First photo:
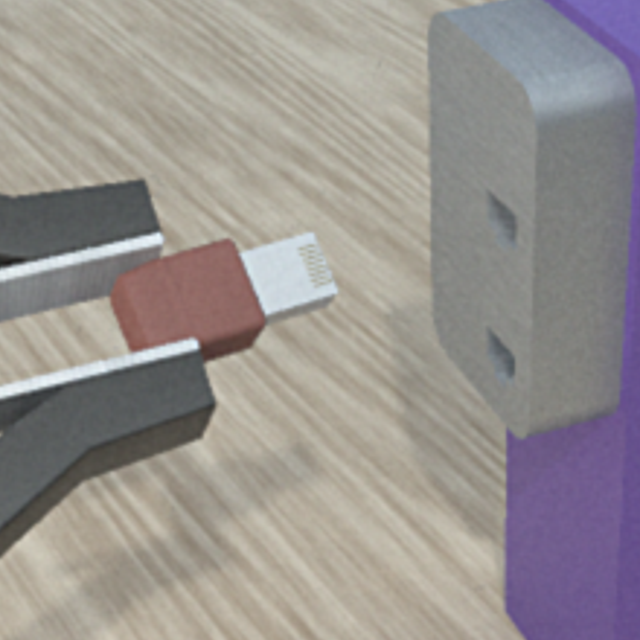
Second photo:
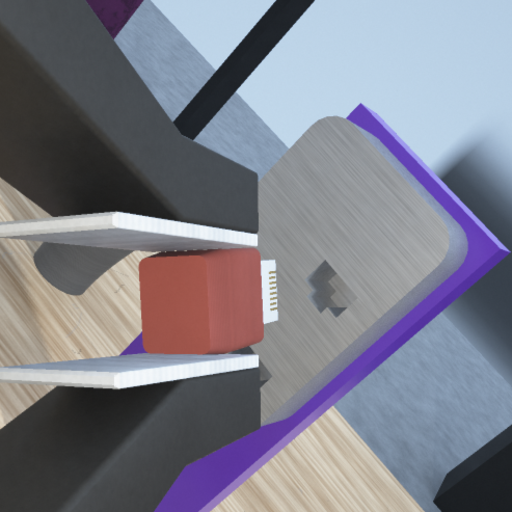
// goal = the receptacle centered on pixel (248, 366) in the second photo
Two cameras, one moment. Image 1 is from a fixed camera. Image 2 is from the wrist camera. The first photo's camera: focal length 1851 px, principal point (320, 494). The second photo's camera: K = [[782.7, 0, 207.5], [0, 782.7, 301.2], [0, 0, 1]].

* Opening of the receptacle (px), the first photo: (500, 356)
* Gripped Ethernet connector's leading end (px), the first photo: (321, 269)
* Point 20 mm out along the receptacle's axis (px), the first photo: (400, 381)
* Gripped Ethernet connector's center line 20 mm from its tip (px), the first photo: (215, 301)
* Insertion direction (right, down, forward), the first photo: [0.93, -0.25, 0.26]
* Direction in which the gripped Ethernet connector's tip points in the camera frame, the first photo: [0.89, -0.31, 0.34]
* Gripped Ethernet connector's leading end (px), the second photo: (261, 290)
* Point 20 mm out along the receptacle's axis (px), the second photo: (207, 372)
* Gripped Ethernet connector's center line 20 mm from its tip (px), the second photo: (217, 297)
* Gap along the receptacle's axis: 34.2 mm
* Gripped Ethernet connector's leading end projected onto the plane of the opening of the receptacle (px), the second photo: (326, 293)
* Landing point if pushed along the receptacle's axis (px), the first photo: (502, 227)
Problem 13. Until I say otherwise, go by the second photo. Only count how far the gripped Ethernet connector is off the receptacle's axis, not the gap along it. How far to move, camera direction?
21.6 mm away from the camera.
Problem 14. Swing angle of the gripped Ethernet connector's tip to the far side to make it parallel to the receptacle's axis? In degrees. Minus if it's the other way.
-4
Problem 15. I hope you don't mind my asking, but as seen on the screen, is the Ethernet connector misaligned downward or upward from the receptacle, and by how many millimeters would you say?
Upward, 16.3 mm
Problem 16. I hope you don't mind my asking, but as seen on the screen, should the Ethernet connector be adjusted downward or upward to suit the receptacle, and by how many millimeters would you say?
Downward, 16.3 mm
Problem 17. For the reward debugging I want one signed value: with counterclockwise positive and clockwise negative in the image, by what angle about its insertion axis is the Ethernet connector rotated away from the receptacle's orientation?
-41°
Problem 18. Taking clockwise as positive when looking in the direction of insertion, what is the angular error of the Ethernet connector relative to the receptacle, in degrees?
41°
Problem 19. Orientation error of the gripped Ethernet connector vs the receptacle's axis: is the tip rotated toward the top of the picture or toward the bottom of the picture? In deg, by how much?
5 degrees up
